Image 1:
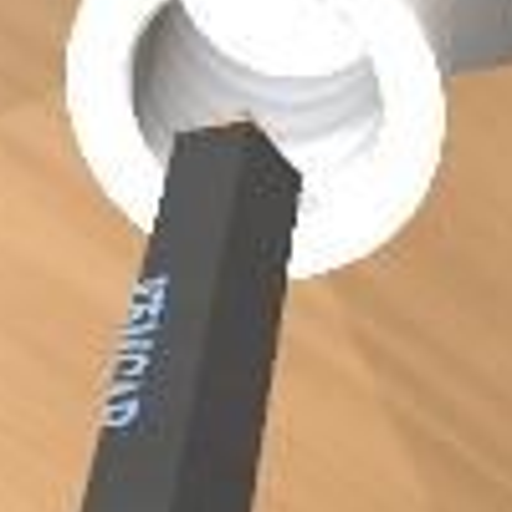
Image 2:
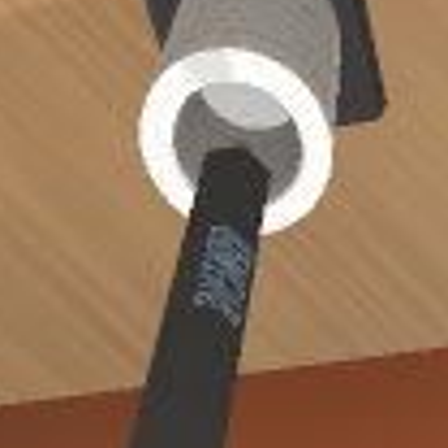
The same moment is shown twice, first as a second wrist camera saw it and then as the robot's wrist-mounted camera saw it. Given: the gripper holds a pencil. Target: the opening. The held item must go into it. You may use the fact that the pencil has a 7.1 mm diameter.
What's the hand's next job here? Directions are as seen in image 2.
It's lined up and straight, so guide it straight in.
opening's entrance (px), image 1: (257, 105)
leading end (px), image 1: (246, 116)
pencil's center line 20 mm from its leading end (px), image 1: (210, 290)
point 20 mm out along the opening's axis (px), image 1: (220, 279)
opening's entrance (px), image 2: (236, 146)
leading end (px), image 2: (242, 141)
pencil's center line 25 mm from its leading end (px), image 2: (216, 262)
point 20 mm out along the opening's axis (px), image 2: (217, 239)
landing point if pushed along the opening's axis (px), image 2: (242, 141)
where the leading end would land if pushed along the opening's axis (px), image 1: (246, 115)
